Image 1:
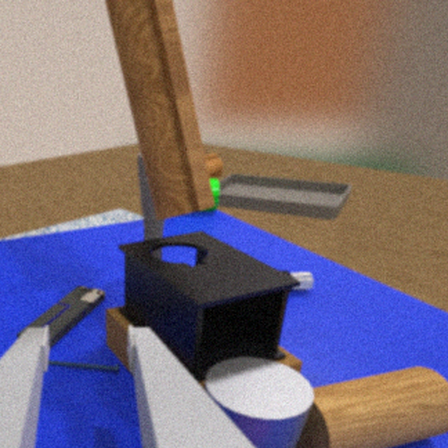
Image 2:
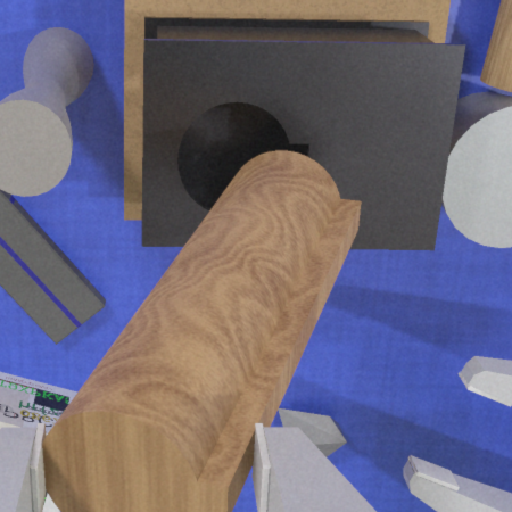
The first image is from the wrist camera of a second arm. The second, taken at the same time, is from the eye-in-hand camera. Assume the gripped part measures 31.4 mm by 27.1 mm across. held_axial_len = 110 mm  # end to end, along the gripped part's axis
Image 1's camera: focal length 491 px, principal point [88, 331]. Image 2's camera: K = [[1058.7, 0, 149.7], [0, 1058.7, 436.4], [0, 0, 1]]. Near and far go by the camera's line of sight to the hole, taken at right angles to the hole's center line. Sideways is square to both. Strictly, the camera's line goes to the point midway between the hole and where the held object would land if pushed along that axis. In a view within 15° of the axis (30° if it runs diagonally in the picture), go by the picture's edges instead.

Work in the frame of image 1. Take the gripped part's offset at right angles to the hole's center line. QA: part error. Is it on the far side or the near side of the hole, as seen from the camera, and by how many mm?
Near side, 11.2 mm

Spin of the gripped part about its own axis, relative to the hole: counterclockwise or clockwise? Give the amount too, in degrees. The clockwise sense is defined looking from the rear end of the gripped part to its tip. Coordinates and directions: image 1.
0.8 deg counterclockwise

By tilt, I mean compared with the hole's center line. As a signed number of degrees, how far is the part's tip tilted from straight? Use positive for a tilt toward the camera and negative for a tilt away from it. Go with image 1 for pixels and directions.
+12.9°

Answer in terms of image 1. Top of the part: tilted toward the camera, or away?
Away

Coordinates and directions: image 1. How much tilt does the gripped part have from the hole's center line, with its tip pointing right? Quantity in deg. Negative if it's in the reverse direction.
16.4

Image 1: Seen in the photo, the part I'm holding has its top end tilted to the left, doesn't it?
Yes
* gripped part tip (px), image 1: [185, 212]
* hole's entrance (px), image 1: [179, 252]
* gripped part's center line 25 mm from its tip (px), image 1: [173, 157]
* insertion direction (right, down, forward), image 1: [0.03, 0.87, 0.50]
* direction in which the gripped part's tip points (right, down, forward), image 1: [0.27, 0.93, 0.24]
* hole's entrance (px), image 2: [234, 160]
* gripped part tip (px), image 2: [284, 206]
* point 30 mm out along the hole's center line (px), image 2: [243, 194]
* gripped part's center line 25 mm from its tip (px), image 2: [257, 251]
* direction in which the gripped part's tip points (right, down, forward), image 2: [0.33, -0.56, 0.76]
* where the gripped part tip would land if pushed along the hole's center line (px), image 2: [274, 178]
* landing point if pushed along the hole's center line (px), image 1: [182, 260]

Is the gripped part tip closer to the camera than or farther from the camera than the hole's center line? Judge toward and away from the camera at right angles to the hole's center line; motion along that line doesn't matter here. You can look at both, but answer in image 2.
farther
